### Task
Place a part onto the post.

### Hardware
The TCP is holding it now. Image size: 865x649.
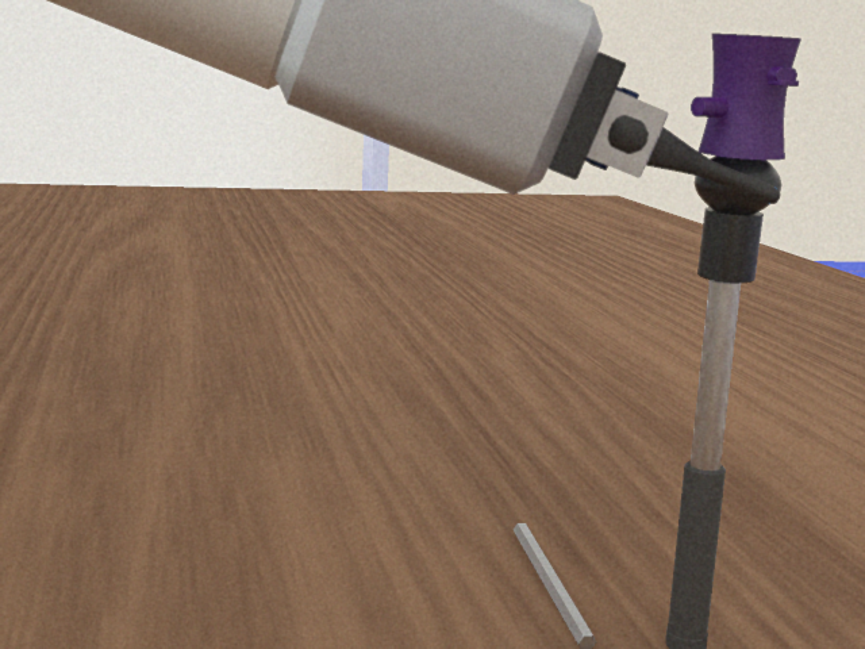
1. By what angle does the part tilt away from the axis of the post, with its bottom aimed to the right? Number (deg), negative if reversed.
-1
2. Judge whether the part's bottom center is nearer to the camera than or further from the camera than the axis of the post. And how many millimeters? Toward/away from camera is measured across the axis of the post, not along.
0.1 mm further
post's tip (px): [725, 281]
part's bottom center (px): [725, 277]
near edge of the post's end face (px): [724, 283]
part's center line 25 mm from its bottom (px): [738, 176]
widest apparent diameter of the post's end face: 32 px
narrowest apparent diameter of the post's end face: 5 px
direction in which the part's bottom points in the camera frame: [-0.06, 0.97, 0.24]
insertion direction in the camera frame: [-0.05, 0.97, 0.23]
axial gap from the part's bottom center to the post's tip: 0.9 mm
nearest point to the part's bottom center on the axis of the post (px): [725, 277]
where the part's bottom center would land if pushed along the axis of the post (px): [725, 281]
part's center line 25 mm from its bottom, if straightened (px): [736, 176]
